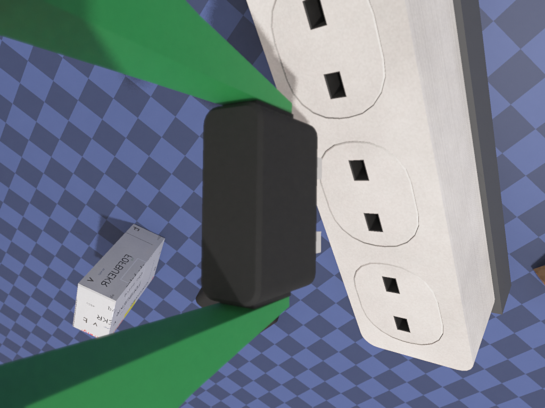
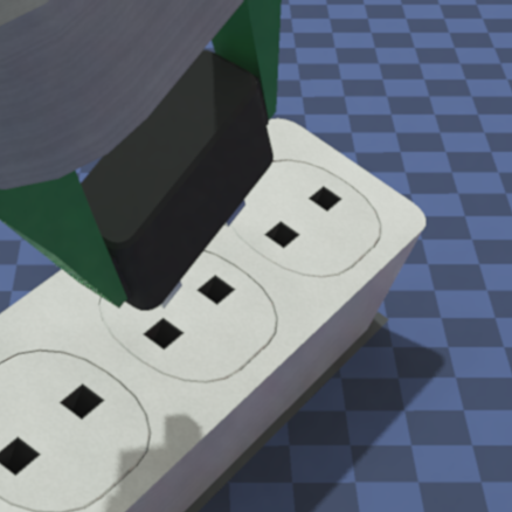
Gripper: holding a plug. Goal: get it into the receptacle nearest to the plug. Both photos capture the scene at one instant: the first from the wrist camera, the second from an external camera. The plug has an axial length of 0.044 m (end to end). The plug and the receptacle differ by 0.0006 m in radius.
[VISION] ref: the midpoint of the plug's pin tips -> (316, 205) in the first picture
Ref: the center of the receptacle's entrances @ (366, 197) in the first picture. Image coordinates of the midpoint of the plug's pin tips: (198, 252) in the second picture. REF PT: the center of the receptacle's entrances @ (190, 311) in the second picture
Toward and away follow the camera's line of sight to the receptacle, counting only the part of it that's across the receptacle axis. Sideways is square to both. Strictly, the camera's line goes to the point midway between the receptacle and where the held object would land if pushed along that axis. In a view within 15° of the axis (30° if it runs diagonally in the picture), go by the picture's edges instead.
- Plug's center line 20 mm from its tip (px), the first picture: (283, 204)
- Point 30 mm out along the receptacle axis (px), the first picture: (325, 248)
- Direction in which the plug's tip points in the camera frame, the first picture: [0.52, 0.01, 0.85]
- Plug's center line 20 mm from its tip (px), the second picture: (182, 206)
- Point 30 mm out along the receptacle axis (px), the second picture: (235, 212)
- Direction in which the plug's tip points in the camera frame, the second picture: [0.15, 0.43, 0.89]
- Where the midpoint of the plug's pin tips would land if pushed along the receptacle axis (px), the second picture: (158, 341)
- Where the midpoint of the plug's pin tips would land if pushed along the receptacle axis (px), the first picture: (354, 163)
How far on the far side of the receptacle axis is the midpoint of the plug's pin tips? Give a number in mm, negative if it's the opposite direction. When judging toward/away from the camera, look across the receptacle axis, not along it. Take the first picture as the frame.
-8.9
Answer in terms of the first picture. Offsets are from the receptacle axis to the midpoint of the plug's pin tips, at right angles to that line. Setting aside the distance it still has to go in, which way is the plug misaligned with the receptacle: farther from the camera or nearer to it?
Nearer
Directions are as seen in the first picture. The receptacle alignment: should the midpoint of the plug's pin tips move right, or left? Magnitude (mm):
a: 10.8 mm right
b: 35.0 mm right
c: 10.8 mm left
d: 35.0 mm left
a
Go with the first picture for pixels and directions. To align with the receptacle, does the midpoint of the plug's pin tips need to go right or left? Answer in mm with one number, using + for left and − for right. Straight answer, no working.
-10.8
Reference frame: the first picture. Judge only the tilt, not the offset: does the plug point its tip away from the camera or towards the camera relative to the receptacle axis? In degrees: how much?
Away, 31 deg
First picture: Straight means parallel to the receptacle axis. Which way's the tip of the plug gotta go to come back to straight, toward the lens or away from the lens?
Toward
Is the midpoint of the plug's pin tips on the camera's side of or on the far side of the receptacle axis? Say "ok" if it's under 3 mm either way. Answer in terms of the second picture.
Camera's side
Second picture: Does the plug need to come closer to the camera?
No.
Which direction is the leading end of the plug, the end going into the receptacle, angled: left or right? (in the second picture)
right
